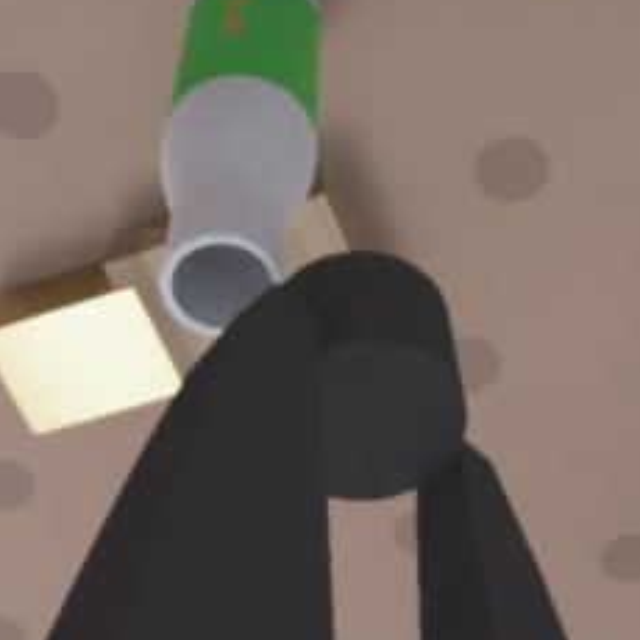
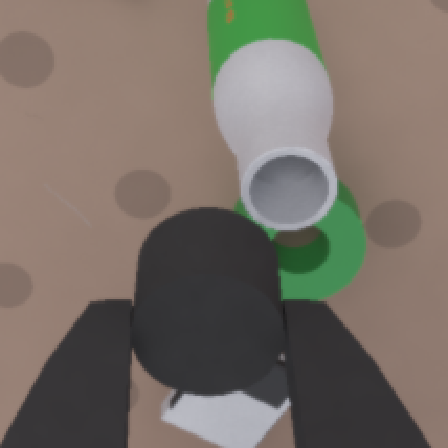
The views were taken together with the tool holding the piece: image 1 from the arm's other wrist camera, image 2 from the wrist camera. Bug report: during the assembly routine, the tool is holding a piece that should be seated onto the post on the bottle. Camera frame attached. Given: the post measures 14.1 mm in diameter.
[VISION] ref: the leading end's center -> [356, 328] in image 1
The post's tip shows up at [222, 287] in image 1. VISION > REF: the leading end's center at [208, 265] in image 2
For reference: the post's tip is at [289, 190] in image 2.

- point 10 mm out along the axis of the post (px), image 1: [215, 338]
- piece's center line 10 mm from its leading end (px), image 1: [361, 383]
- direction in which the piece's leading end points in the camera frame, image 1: [-0.03, -0.51, 0.86]
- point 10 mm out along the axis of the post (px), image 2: [295, 225]
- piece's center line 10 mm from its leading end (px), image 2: [207, 307]
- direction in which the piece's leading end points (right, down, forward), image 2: [0.03, -0.51, 0.86]
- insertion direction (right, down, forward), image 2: [0.00, -0.49, 0.87]
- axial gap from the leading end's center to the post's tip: 6 mm
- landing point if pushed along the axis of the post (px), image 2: [207, 245]
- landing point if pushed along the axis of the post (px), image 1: [356, 300]

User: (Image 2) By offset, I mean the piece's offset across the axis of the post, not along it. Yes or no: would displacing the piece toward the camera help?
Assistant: Yes

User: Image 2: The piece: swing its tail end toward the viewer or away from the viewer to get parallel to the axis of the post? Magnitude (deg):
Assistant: toward, 2°
